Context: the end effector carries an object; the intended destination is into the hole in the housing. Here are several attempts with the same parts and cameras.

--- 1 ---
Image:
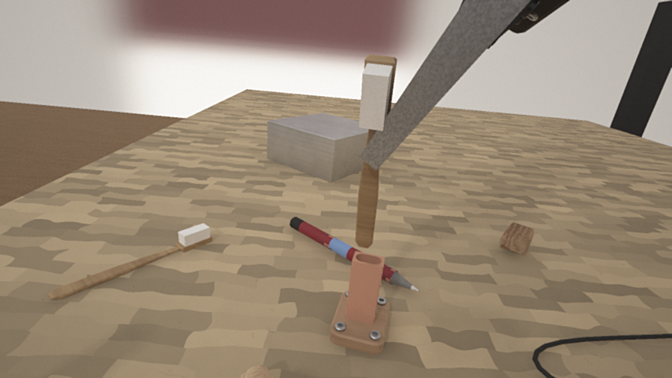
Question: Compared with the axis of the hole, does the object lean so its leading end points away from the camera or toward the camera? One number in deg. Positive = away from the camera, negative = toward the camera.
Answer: 20
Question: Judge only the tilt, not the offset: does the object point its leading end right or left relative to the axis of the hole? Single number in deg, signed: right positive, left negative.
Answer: 1
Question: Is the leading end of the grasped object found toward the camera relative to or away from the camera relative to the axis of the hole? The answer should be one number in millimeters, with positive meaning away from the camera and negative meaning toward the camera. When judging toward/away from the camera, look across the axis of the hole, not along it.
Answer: 2.7

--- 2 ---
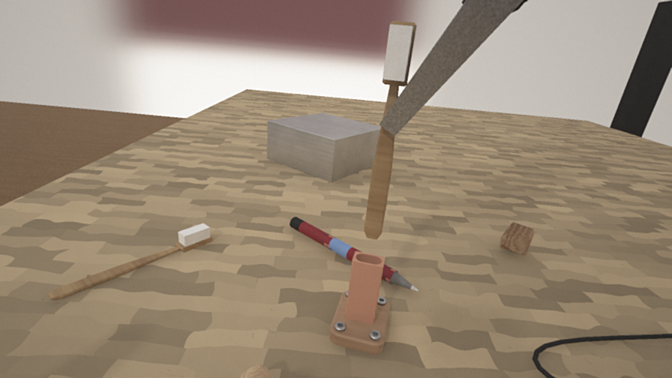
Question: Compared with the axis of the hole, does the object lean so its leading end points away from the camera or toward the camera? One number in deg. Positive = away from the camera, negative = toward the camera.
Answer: 0
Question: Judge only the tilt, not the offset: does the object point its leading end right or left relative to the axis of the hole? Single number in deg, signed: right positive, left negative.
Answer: 0
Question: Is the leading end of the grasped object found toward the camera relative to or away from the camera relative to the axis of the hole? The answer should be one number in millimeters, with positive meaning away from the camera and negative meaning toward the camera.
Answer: 0.0

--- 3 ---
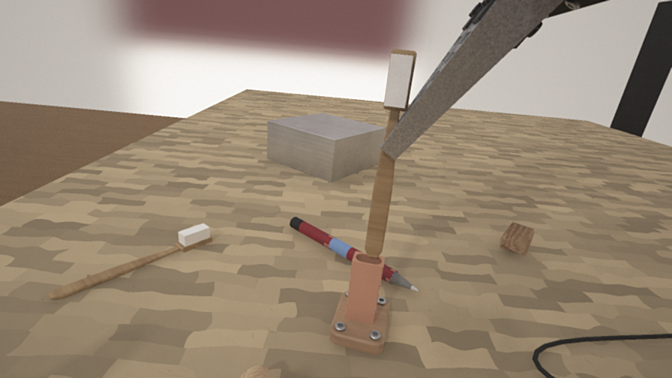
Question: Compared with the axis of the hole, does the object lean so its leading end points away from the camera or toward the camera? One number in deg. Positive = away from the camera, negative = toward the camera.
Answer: 0
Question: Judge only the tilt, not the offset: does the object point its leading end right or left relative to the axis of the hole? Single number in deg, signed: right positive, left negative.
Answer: 0
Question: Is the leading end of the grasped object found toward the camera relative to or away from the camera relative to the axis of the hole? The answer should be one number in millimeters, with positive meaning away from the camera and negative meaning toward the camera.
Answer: -0.3

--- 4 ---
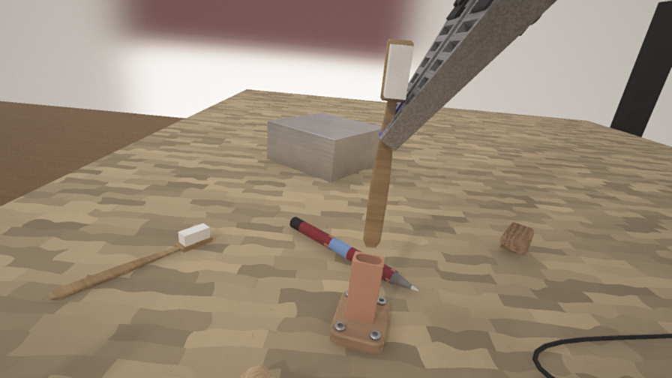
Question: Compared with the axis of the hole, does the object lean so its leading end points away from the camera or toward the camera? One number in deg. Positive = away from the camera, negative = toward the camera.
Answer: 2
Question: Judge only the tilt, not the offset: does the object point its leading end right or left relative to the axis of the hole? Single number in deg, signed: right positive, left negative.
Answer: 0
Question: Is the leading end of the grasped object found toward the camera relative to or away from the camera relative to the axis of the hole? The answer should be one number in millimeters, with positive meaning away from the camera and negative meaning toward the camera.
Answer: 2.8

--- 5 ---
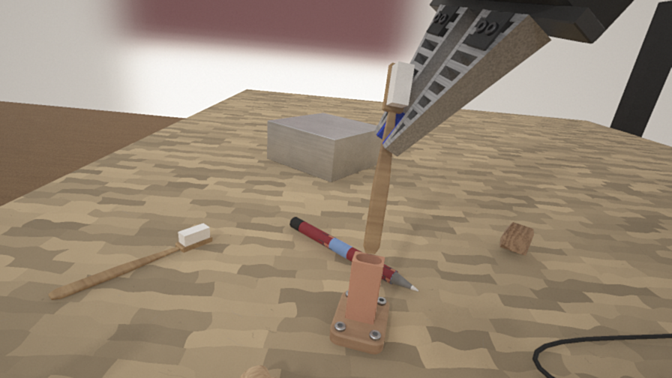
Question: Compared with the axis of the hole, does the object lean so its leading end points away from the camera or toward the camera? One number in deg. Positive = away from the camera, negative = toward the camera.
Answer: -19
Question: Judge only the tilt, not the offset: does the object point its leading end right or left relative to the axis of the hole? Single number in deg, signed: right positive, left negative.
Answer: 0
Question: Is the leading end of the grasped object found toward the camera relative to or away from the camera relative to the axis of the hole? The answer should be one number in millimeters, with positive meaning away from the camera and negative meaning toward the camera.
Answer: 5.0

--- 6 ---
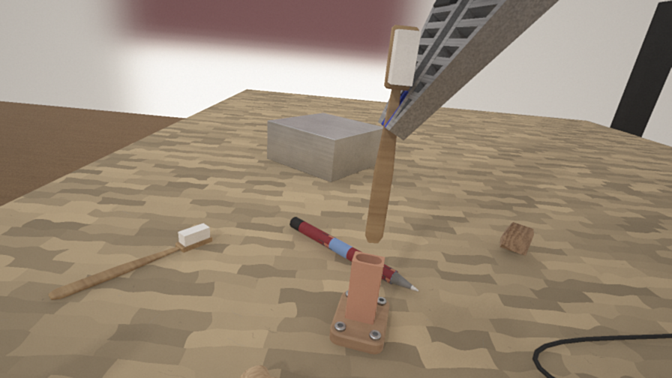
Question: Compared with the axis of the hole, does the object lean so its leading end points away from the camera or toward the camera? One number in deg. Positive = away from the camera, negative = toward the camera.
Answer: 0
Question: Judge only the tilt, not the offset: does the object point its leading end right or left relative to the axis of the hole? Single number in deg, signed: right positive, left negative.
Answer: 0
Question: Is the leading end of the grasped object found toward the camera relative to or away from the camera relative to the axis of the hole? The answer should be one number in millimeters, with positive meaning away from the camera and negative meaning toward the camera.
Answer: -1.4

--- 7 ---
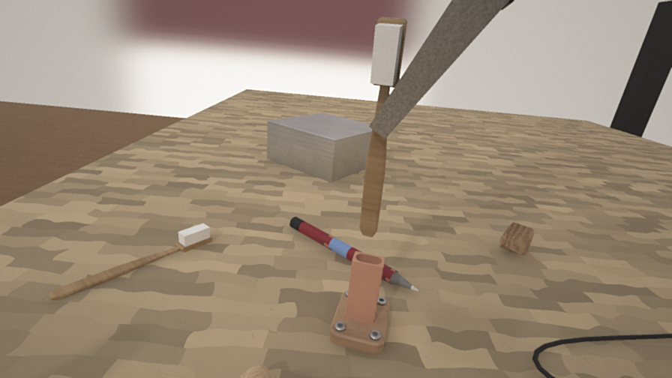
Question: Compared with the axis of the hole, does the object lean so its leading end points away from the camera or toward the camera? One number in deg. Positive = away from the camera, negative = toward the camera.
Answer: 8
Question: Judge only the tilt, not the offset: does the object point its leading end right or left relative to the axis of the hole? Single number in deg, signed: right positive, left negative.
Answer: 1
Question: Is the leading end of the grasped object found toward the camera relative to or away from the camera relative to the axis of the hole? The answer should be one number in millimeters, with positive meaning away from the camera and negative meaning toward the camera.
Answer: 0.2

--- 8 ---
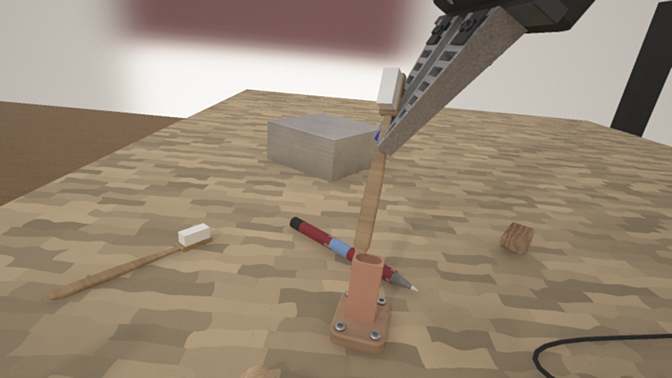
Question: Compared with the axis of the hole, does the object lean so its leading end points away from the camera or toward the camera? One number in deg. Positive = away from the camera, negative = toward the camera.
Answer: -29
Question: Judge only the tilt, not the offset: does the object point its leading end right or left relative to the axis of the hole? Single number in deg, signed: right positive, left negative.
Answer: -4
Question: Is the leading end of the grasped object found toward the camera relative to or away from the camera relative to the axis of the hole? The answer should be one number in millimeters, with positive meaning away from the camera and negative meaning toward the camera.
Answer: 0.5
